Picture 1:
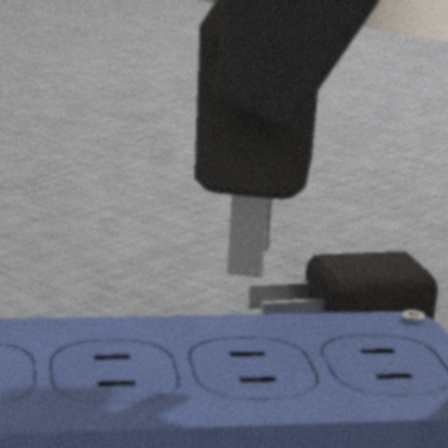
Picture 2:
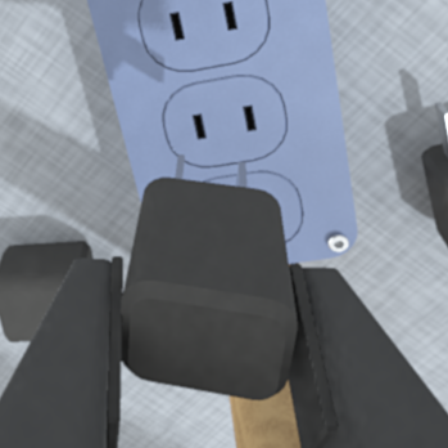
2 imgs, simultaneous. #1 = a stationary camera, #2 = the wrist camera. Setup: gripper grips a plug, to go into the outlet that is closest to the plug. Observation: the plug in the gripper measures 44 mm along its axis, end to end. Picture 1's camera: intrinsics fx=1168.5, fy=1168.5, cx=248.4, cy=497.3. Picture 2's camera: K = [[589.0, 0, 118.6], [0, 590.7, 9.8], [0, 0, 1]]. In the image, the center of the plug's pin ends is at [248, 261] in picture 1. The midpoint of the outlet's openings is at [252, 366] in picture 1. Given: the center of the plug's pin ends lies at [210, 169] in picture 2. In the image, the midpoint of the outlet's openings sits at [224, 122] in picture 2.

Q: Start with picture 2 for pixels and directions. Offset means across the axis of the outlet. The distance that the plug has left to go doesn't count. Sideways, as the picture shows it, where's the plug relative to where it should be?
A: Too far left
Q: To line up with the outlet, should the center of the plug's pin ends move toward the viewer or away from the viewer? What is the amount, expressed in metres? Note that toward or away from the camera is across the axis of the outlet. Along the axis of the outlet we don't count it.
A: away, 0.002 m
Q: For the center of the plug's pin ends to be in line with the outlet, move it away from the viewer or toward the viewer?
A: away
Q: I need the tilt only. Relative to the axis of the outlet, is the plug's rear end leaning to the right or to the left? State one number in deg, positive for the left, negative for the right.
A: 5
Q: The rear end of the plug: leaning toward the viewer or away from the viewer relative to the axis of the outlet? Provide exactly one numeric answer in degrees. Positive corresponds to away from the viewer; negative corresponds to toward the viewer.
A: 0
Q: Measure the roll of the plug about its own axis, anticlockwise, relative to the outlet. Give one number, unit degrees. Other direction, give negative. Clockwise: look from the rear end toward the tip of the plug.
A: -16
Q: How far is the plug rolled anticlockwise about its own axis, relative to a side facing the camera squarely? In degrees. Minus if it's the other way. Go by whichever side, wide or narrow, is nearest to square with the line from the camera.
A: -3
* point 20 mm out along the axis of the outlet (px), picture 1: [257, 270]
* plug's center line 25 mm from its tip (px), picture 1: [257, 126]
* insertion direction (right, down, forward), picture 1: [-0.05, 0.87, 0.50]
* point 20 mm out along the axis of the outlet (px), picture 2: [232, 168]
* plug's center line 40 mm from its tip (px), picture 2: [204, 325]
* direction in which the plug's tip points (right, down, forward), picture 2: [0.16, -0.33, 0.93]
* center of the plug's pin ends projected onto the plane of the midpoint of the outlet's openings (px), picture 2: [204, 116]
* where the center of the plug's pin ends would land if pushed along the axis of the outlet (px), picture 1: [243, 376]
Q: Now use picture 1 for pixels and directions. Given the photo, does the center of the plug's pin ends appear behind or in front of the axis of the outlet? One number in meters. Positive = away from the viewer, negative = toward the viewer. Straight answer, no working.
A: -0.005
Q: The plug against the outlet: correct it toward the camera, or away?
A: away
